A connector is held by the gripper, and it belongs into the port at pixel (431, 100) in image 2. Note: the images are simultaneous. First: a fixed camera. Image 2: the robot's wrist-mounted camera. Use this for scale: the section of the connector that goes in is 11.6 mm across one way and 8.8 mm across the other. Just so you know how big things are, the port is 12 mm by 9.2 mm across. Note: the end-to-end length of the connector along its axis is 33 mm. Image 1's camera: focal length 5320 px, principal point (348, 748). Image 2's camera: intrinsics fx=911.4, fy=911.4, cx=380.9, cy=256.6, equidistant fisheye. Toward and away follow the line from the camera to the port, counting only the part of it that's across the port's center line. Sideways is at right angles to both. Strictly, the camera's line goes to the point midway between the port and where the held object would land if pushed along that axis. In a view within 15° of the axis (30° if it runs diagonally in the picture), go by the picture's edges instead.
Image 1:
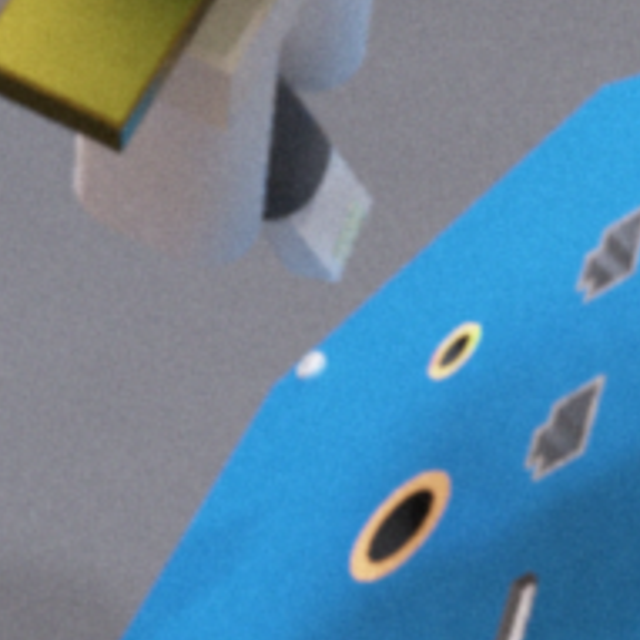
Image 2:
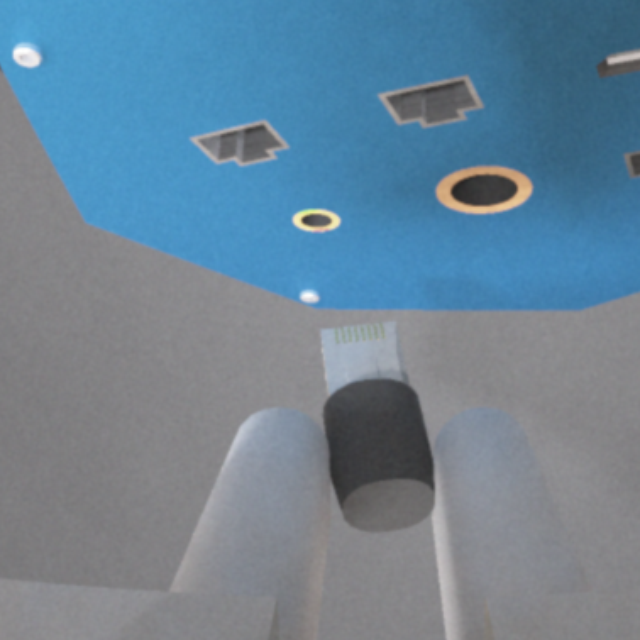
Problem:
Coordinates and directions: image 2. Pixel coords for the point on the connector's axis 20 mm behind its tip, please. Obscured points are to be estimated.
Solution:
(375, 432)
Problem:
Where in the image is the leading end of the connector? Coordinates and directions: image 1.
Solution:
(332, 238)
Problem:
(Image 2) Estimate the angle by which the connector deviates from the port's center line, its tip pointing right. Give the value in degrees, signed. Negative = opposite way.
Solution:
-8
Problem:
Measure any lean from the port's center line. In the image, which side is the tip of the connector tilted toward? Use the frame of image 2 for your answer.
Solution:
Left
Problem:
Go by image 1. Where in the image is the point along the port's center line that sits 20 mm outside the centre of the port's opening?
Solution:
(453, 324)
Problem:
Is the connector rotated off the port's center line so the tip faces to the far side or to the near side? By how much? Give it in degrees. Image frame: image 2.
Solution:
29 degrees to the far side
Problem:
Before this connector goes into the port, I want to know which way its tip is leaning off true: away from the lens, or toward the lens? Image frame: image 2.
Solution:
Away from the lens
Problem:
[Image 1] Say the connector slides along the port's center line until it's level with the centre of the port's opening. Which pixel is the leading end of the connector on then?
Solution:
(497, 385)
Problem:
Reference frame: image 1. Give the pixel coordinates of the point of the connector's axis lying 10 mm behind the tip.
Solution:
(300, 195)
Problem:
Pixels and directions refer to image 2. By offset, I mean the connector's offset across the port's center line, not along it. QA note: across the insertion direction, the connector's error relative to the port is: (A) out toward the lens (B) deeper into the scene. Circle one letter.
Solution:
B
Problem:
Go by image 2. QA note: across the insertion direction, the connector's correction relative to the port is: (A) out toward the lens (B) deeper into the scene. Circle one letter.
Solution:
A
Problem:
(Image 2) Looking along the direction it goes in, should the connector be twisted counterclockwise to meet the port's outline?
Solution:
Yes.
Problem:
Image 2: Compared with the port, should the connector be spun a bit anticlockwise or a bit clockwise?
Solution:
anticlockwise
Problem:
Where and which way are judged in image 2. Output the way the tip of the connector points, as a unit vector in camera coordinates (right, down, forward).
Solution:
[-0.13, -0.58, 0.80]
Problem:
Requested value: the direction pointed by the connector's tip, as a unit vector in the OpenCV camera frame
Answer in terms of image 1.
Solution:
[0.39, 0.44, 0.81]
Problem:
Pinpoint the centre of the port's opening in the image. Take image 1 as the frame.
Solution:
(568, 428)
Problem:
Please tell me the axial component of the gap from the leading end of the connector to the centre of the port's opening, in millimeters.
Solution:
29
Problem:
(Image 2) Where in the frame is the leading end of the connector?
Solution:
(358, 340)
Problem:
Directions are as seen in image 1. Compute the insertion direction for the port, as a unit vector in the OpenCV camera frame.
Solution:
[0.70, 0.59, 0.41]
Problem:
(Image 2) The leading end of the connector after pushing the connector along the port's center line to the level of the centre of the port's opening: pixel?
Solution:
(360, 177)
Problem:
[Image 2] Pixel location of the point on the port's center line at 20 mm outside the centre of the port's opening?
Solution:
(435, 221)
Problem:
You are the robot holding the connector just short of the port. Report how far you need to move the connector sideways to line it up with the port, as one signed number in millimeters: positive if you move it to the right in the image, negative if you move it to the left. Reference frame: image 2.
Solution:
+11 mm
